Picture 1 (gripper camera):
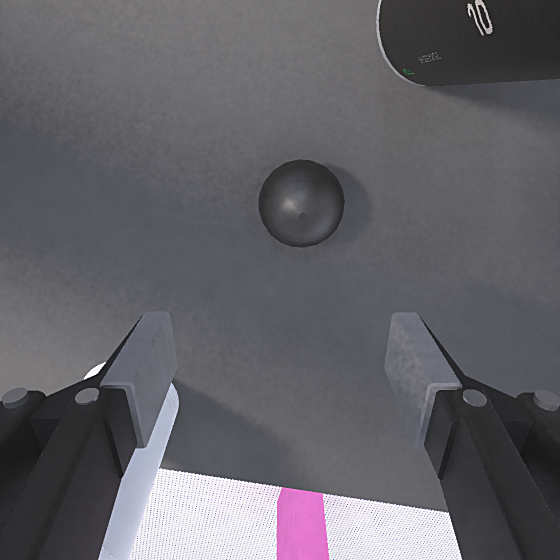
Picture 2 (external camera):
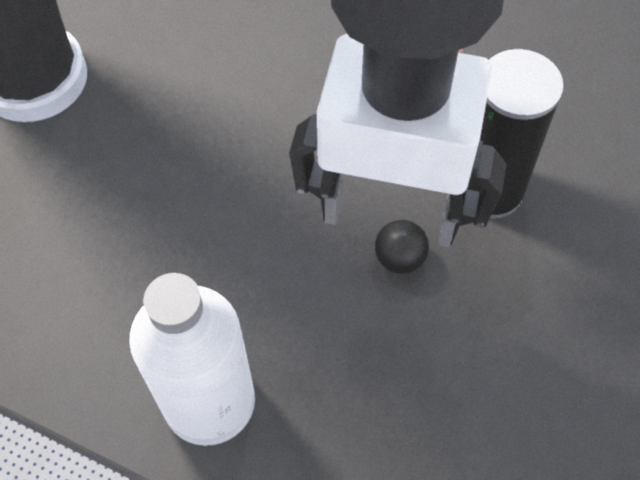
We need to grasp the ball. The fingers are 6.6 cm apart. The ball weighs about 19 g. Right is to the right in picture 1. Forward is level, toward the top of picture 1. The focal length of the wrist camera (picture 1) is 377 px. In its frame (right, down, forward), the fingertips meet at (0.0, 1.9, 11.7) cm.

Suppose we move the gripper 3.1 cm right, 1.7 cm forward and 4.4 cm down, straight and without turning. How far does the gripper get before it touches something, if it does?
All the way
